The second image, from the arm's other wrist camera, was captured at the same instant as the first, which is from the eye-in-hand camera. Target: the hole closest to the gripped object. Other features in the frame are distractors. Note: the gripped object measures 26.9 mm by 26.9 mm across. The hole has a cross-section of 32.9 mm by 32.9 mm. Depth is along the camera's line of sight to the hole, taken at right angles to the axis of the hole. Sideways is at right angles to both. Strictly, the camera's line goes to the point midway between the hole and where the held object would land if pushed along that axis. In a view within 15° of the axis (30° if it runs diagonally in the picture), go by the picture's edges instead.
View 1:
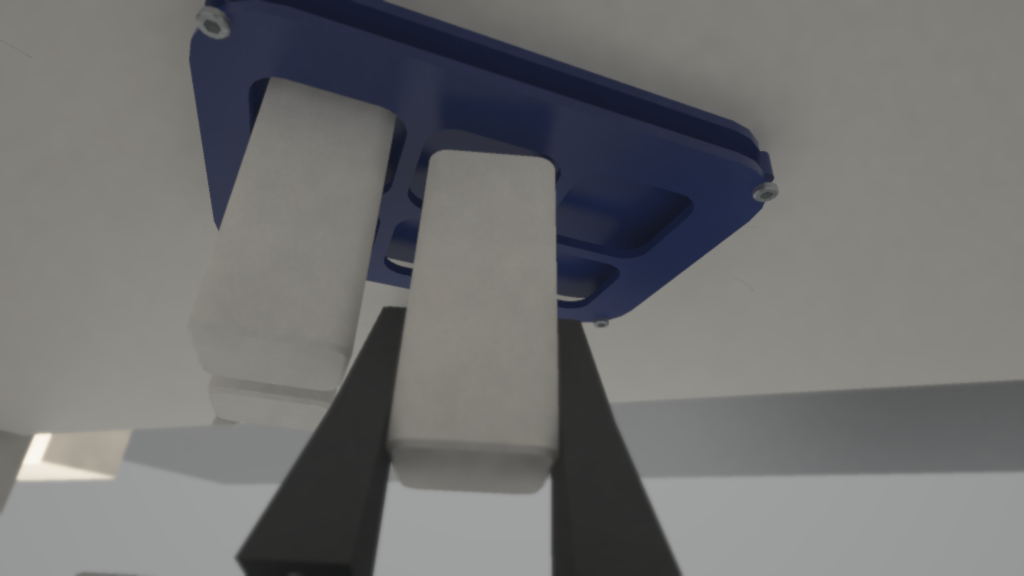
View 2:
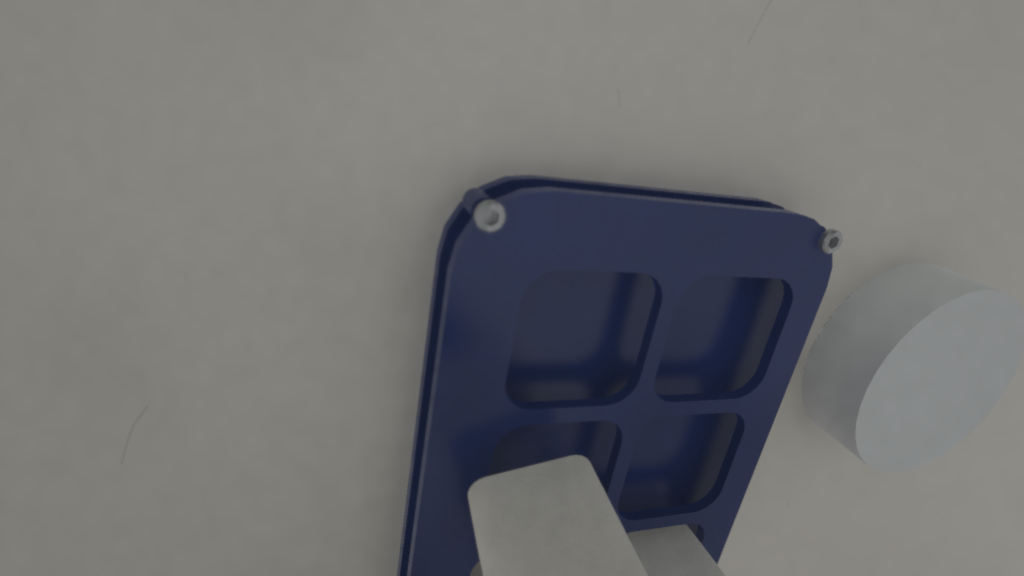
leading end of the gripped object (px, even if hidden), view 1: (490, 194)
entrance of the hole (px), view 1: (481, 185)
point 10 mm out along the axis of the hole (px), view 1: (478, 218)
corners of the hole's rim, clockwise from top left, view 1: (431, 121), (571, 162), (519, 234), (402, 205)
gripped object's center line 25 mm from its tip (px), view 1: (484, 285)
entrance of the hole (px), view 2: (552, 480)
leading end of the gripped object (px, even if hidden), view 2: (533, 509)
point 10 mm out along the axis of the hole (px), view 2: (569, 511)
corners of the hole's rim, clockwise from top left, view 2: (497, 427), (628, 418), (598, 525), (475, 541)
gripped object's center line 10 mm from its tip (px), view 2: (545, 546)
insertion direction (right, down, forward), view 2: [-0.32, -0.40, 0.86]
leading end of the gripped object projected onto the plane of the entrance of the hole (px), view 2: (520, 483)
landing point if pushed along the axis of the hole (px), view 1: (492, 165)
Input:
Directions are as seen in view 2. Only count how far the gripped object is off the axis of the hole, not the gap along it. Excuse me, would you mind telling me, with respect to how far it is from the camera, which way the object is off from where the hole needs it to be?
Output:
Too near the camera
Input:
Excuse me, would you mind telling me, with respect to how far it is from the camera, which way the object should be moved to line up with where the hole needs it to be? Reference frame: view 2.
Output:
Farther from the camera
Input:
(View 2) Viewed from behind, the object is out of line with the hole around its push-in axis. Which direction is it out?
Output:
Counterclockwise
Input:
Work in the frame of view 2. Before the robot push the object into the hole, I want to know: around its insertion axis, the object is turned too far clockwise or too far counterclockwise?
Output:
Too far counterclockwise
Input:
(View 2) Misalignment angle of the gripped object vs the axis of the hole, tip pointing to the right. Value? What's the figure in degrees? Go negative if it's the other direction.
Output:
+5
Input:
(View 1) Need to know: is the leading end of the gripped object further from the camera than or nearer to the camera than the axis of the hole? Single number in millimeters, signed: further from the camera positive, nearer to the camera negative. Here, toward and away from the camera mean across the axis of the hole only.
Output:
-7.7
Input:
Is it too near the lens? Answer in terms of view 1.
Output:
Yes
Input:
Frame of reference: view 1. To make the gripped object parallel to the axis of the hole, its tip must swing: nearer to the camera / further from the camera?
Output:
nearer
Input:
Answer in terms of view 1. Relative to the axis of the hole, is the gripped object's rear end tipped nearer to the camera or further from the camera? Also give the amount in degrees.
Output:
5 deg nearer
